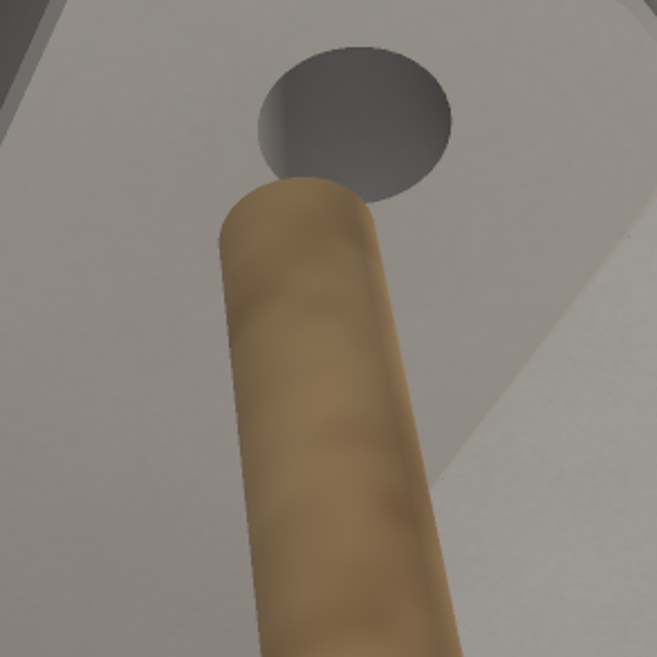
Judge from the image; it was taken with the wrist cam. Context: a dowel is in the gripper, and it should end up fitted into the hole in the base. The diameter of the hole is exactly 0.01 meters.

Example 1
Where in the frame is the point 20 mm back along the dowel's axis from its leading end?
(345, 555)
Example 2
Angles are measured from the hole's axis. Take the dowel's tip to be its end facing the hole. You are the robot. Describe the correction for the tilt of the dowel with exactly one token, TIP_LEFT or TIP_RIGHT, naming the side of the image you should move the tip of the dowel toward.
TIP_RIGHT
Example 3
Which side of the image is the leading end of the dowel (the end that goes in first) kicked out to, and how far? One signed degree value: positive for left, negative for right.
3°
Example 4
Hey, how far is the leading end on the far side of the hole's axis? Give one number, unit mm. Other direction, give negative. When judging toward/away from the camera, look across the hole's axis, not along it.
0.2
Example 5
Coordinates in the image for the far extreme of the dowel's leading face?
(302, 297)
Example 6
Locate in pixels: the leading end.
(297, 239)
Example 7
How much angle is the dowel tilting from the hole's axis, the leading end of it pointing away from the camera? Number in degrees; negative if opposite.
-1
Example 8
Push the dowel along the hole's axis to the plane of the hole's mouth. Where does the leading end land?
(291, 137)
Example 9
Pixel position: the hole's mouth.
(354, 128)
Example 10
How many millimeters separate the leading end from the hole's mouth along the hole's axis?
8.4 mm
